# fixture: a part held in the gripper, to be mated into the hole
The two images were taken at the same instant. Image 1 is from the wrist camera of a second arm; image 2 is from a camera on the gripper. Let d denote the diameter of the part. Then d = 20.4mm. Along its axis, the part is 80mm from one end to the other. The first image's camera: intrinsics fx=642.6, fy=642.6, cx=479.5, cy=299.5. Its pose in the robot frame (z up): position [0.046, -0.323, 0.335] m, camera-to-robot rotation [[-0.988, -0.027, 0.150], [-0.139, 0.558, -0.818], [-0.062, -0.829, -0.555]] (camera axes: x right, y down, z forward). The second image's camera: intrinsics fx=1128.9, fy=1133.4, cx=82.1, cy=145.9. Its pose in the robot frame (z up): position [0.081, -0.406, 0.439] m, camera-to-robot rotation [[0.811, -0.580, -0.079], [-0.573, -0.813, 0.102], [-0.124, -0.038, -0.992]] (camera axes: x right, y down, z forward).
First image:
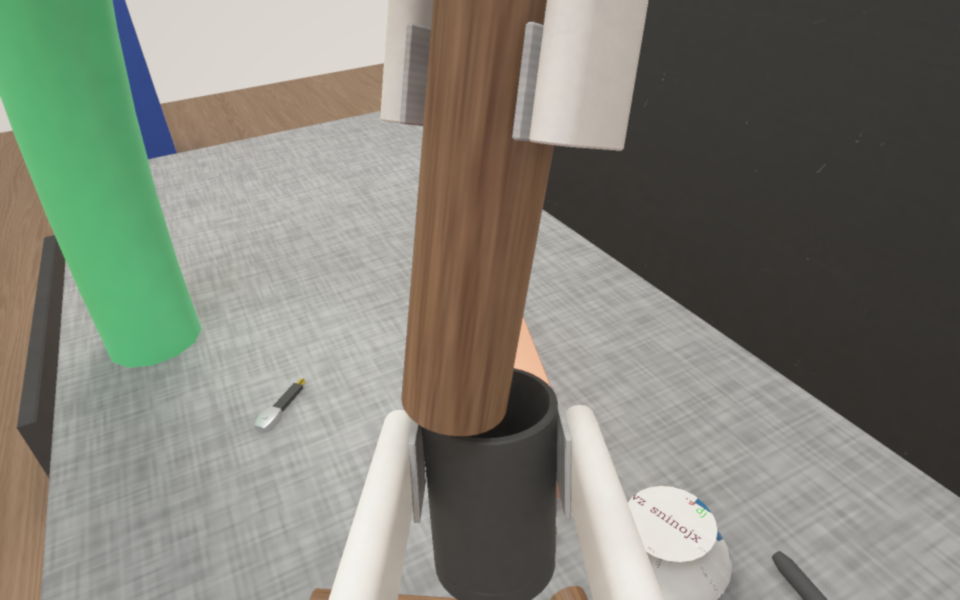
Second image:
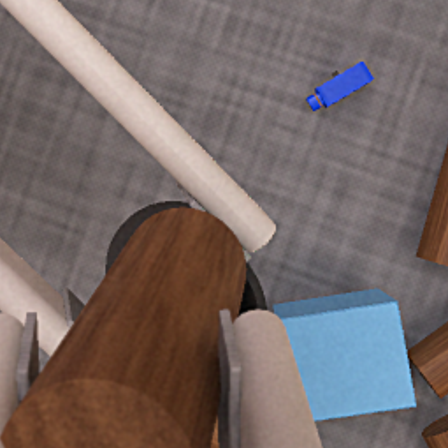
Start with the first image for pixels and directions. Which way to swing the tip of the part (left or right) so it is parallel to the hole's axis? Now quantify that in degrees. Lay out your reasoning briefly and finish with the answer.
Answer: Tip at (454, 400)
50 mm back along its center line: (487, 145)
If it were straight, that would be at (436, 138)
The difference has a component of 50.5 px right
At about 6.34 px/mm, that's 50.5 / 6.34 = 8.0 mm
Its rear end leans asin(8.0 / 50) = 9° that way, so its tip points left
So: Right, 9 degrees
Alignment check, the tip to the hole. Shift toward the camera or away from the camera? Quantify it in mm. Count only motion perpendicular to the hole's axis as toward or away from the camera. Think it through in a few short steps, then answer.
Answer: The first image: tip at (454, 400), hole at (488, 400)
The second image: tip at (184, 267), hole at (184, 317)
Let g be the gap along the axis, d the offset away from the first image's camera, and s the offset to the right in the first image
s ≈ -6.8 mm
In the first image it looks 0.2 mm out along the axis: 0.83 g + 0.56 d + 0.02 s = 0.2
In the second image it looks -8.0 mm out along the axis: 0.24 g + 0.81 d + 0.54 s = -8.0
Solving: g = 5.0 mm, d = -6.8 mm
So: Away, 6.8 mm
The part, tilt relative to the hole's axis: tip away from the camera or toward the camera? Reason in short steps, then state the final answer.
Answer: If it were straight, the part would be seen about 56° from end-on
It's seen about 52° from end-on
Its rear end leans 56 - 52 = 4° toward the camera, so its tip points away from the camera
So: Away
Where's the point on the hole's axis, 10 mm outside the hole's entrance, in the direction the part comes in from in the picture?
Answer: (486, 358)
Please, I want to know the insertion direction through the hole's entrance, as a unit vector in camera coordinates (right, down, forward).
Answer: [0.04, 0.90, 0.43]
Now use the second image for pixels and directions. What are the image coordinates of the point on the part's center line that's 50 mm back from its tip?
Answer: (140, 371)
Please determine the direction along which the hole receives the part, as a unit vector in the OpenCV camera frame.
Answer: [0.04, -0.09, 1.00]
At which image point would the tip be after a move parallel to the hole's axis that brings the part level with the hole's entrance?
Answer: (182, 262)
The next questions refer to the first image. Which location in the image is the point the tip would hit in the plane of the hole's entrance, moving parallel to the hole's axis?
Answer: (455, 422)
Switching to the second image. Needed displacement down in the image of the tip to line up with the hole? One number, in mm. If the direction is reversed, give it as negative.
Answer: 9.7
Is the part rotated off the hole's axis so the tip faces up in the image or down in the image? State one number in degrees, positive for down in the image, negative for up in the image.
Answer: -4
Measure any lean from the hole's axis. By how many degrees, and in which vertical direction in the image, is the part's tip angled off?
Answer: 4° up
